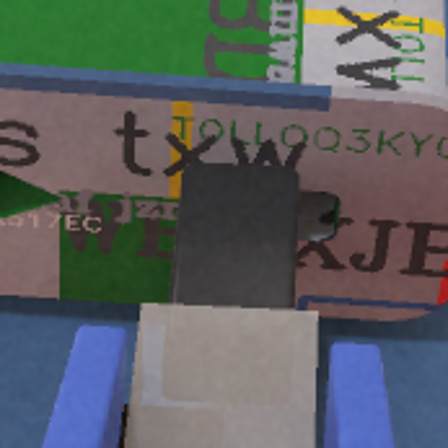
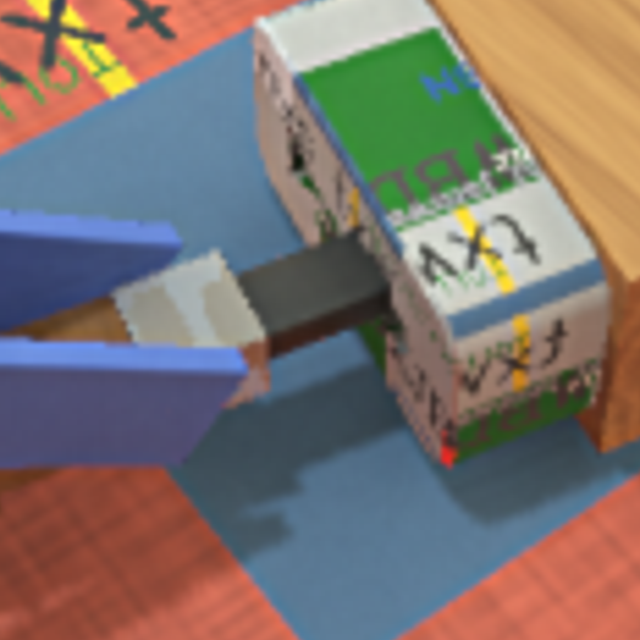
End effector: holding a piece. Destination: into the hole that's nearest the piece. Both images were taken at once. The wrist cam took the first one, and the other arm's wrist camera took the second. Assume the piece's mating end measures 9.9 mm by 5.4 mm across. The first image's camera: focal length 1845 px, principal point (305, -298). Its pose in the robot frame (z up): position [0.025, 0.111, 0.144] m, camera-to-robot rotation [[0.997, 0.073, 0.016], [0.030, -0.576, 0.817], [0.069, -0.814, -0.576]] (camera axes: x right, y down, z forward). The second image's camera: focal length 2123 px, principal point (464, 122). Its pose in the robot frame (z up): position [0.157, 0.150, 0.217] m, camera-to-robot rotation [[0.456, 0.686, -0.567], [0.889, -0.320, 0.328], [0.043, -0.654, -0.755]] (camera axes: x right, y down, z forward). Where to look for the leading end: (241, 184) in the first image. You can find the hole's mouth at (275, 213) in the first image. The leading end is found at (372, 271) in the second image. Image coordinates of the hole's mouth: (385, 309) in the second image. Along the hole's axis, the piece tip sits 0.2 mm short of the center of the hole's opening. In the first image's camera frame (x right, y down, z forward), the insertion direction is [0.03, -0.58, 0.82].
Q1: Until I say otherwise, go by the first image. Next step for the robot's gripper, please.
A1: Turn the piece 2 deg clockwise, as seen from its tail end. Move the piece 3.1 mm to the right and 3.7 mm further from the camera. Then slide it straight in.
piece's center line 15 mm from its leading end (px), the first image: (229, 336)
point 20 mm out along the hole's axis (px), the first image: (264, 422)
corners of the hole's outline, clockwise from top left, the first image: (213, 184), (342, 193), (336, 242), (210, 234)
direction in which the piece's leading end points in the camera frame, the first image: [0.03, -0.58, 0.82]
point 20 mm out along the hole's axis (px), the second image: (225, 371)
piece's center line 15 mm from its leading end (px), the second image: (252, 317)
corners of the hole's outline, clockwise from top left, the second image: (365, 258), (406, 328), (405, 361), (364, 291)
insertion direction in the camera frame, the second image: [0.89, -0.32, 0.33]
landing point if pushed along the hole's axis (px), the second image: (373, 271)
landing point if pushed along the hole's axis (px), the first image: (241, 183)
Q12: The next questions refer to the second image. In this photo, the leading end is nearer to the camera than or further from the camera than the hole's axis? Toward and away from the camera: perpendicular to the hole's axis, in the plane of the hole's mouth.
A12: nearer
